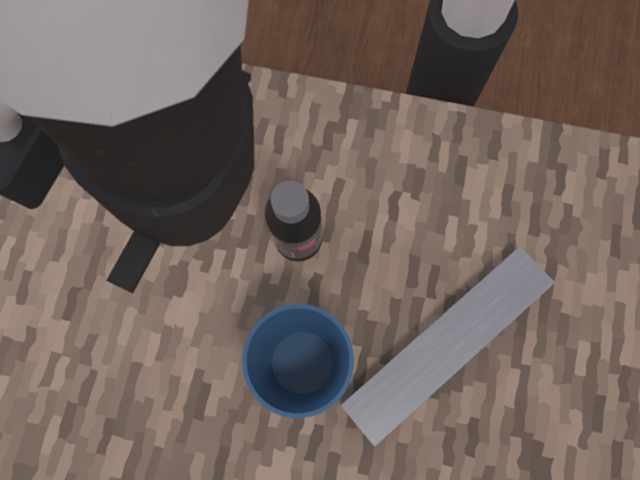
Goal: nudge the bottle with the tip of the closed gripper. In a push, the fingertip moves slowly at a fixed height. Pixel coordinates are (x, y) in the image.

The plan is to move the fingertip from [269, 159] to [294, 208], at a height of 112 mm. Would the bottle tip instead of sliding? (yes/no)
yes
